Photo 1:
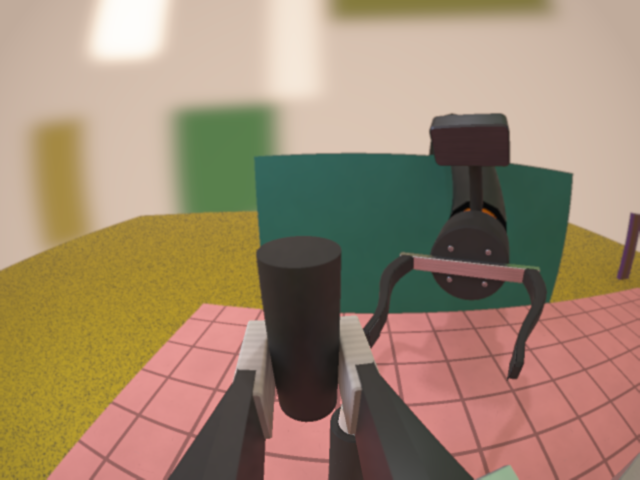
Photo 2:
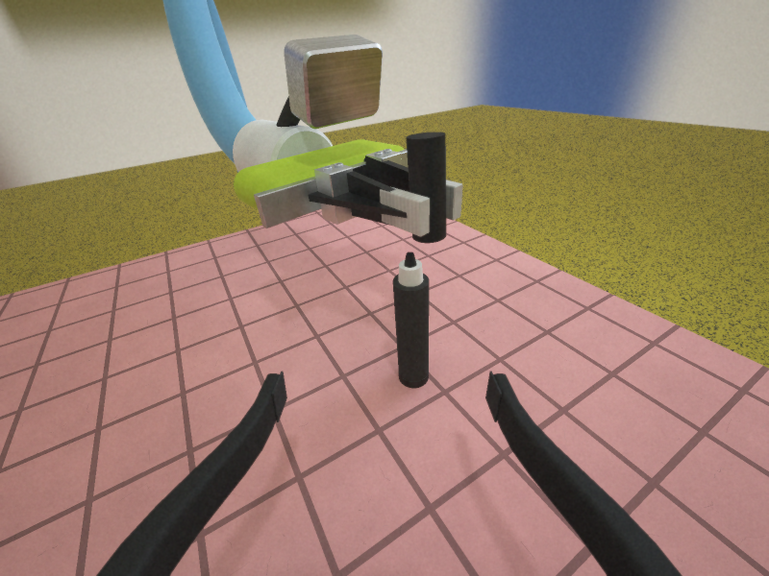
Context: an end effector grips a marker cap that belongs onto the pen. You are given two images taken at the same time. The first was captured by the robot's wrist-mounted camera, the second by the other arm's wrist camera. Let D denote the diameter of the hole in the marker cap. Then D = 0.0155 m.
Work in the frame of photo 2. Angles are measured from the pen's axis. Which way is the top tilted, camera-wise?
Away from the camera.
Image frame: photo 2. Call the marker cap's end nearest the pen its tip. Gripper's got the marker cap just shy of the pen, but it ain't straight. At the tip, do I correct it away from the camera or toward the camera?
Away
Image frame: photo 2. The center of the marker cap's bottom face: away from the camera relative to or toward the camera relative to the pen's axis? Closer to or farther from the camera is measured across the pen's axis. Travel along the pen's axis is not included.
Away
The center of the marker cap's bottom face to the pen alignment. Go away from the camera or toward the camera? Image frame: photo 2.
Toward
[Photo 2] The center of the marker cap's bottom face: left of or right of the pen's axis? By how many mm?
Right, 11 mm
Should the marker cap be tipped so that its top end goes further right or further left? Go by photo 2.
right
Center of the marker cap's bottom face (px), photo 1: [307, 399]
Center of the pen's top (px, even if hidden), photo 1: [360, 394]
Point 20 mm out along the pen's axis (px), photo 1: [364, 352]
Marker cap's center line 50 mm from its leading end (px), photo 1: [299, 264]
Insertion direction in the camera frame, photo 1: [0.03, 0.96, 0.27]
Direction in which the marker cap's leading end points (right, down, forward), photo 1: [0.03, 0.94, 0.33]
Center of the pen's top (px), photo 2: [410, 253]
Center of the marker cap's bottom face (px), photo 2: [429, 236]
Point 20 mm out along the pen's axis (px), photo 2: [409, 219]
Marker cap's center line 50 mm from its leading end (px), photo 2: [425, 143]
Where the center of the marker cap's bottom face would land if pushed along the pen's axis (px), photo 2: [429, 240]
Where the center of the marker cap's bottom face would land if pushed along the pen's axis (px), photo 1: [308, 404]
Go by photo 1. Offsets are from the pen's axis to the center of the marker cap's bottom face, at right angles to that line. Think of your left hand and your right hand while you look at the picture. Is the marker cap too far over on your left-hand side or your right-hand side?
It's too far over on the left-hand side.
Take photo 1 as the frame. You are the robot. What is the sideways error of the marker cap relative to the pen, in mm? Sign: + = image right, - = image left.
-18 mm
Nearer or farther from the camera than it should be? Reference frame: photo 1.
nearer
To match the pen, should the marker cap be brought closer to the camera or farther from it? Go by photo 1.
Farther
